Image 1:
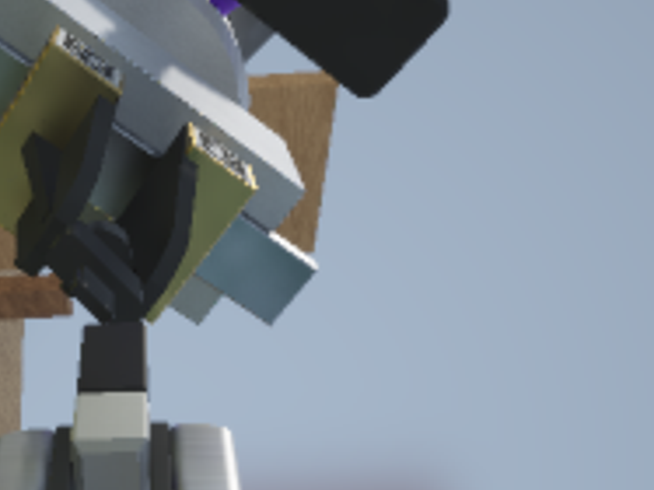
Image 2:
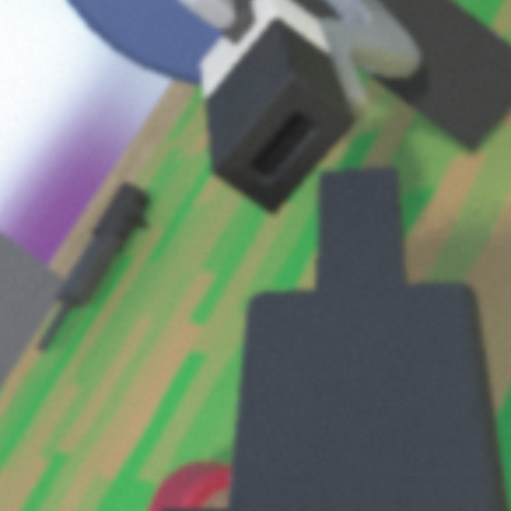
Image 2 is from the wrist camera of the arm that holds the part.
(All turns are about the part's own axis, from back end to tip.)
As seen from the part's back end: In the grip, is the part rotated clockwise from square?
No
